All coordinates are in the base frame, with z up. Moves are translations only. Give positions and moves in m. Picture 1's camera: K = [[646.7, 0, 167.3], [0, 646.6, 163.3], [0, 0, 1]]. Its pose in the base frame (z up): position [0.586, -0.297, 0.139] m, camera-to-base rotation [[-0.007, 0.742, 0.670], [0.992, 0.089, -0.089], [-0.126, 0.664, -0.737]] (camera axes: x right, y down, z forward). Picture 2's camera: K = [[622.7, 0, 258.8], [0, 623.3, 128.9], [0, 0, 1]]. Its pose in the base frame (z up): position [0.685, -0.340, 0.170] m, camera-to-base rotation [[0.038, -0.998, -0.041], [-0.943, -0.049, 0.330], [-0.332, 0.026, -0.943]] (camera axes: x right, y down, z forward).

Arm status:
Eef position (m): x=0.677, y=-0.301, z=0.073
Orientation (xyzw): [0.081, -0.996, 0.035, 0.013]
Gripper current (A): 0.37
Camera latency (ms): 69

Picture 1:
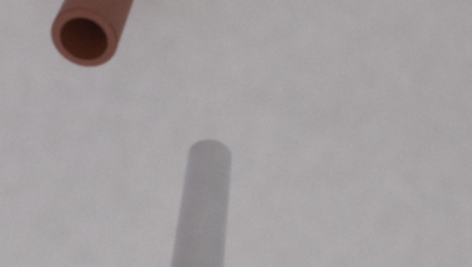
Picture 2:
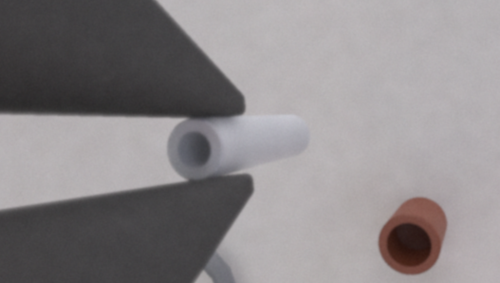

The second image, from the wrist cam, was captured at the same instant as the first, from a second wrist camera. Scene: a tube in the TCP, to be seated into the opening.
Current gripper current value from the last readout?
0.37 A

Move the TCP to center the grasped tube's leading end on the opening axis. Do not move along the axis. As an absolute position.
x=0.654, y=-0.328, z=0.073
